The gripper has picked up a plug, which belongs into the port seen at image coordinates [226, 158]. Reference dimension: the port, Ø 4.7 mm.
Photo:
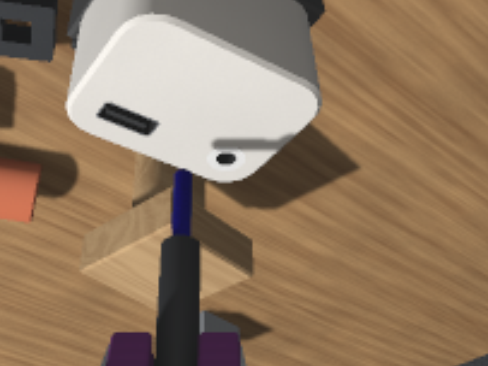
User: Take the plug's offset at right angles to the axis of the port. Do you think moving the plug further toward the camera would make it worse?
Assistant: Yes
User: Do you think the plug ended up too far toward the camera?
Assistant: Yes
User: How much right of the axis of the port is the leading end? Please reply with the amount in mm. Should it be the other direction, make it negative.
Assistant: -10
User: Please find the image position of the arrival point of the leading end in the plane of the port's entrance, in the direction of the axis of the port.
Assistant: x=184, y=144
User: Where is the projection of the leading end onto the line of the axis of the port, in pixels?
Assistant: x=227, y=187
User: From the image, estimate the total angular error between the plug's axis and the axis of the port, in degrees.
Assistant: 1°
